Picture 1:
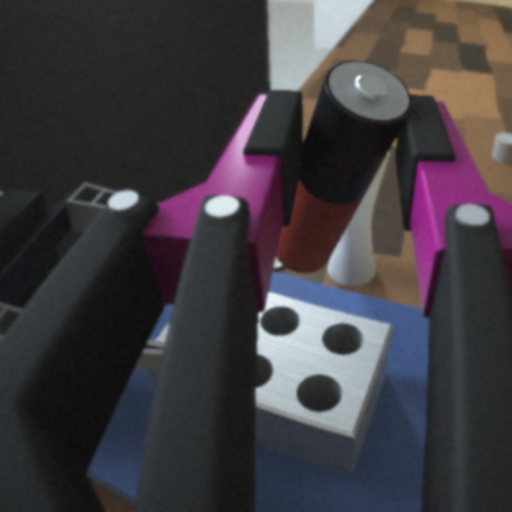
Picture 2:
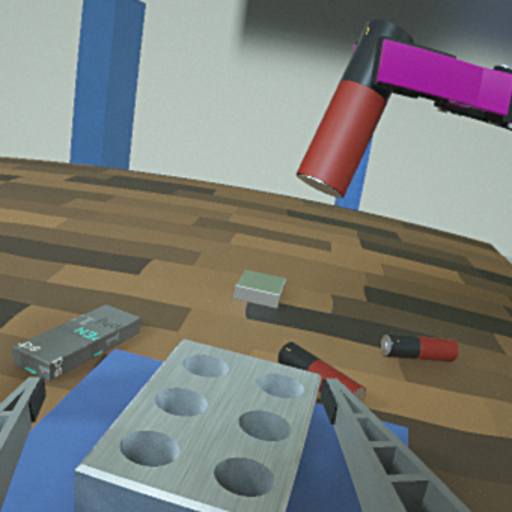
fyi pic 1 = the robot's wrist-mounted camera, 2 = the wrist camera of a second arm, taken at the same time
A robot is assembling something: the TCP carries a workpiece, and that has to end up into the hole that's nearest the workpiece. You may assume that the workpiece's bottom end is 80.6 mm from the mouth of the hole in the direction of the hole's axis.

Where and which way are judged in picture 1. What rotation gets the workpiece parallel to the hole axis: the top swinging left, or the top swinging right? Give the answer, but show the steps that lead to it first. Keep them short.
Tip at x=301, y=246
50 mm back along its center line: x=348, y=138
If it were straight, that would be at x=296, y=91
The difference has a component of 48.8 px right
At about 4.3 px/mm, that's 48.8 / 4.3 = 11.3 mm
Its top leans asin(11.3 / 50) = 13° that way, so its tip points left
Answer: Left

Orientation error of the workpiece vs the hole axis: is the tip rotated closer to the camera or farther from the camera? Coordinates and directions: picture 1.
Farther

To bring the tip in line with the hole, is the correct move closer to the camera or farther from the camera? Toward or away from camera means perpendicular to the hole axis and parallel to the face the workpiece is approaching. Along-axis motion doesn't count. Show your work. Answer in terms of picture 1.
Picture 1: tip at x=301, y=246, hole at x=319, y=392
Picture 2: tip at x=319, y=186, hole at x=280, y=385
Let g be the gap along the axis, d the offset away from picture 1's camera, and s the offset to the right in picture 1
s ≈ -3.9 mm
In picture 1 it looks 43.7 mm out along the axis: 0.52 g + 0.86 d + 0.02 s = 43.7
In picture 2 it looks 68.9 mm out along the axis: 0.88 g - 0.16 d + 0.45 s = 68.9
Solving: g = 80.7 mm, d = 2.1 mm
Answer: Closer

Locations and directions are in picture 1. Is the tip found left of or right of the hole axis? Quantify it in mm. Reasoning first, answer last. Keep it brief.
Tip at x=301, y=246, hole at x=319, y=392
Gap along the axis ≈ 80.6 mm
Pushed straight in, it lands at x=309, y=388
Its miss has a component of 9.3 px left
Scale that way ≈ 2.39 px/mm
Offset = 9.3 / 2.39 = 3.9 mm
Answer: Left, 3.9 mm
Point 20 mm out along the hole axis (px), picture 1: x=318, y=366
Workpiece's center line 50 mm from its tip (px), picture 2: x=375, y=66
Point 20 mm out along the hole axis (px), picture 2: x=290, y=340
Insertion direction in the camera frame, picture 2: [-0.11, 0.87, 0.49]
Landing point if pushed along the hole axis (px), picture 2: x=276, y=390

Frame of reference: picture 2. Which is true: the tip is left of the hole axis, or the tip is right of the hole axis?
Left
